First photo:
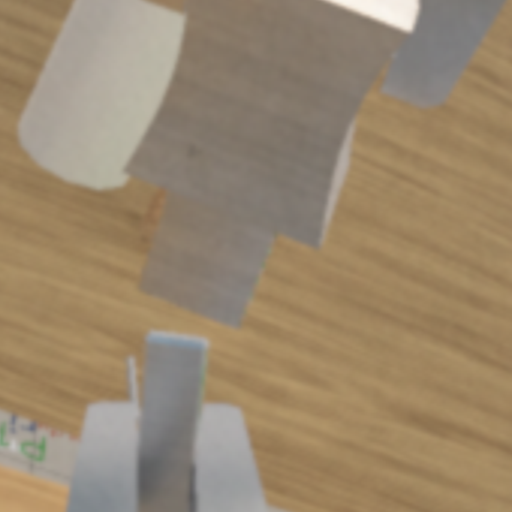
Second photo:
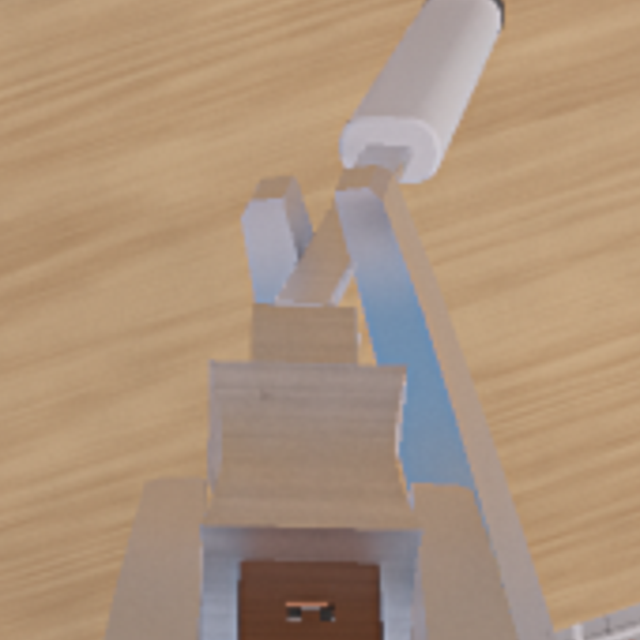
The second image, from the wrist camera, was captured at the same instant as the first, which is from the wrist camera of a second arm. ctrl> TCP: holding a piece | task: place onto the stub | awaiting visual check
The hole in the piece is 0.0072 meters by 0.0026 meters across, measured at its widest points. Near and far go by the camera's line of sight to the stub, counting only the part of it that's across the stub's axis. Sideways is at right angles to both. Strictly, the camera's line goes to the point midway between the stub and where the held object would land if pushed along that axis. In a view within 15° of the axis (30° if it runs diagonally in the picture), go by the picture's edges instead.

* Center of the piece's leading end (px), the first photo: (195, 293)
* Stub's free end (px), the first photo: (177, 336)
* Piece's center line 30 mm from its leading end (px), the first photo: (283, 46)
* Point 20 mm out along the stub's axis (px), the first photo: (191, 155)
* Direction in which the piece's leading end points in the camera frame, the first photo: [-0.23, 0.70, 0.67]
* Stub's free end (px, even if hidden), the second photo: (300, 313)
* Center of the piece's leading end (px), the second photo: (303, 328)
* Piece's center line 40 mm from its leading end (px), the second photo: (307, 594)
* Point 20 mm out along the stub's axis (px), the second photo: (256, 395)
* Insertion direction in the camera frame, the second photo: [0.24, -0.44, 0.86]
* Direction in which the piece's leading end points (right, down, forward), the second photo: [0.01, -0.61, 0.79]
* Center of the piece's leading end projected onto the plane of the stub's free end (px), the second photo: (313, 309)
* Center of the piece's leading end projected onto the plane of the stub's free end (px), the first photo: (191, 335)
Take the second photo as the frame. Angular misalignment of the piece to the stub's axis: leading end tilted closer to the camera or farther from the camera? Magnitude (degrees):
Closer, 4 deg
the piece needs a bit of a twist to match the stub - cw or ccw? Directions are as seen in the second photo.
ccw
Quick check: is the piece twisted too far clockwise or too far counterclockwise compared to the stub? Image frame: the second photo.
clockwise
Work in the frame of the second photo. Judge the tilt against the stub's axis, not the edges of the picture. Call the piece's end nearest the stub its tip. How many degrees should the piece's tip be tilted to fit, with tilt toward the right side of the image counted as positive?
17°
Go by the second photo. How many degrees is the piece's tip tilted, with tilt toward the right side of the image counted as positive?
-17°
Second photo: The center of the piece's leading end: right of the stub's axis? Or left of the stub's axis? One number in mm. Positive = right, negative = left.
+1.0
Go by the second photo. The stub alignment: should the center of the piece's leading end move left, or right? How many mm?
Left, 1.0 mm
